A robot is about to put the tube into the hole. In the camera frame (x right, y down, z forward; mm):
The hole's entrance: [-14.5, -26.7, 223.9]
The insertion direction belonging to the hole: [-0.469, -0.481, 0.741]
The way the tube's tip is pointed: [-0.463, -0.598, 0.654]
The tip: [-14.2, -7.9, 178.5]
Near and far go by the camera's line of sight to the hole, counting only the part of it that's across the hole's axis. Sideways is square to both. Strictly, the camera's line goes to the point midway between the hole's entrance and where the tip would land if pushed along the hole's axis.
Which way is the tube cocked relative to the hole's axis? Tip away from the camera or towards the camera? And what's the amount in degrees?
6.7 degrees towards
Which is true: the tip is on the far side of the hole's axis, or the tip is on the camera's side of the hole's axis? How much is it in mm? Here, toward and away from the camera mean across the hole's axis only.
20.6 mm to the camera's side
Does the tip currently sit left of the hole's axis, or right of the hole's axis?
Left
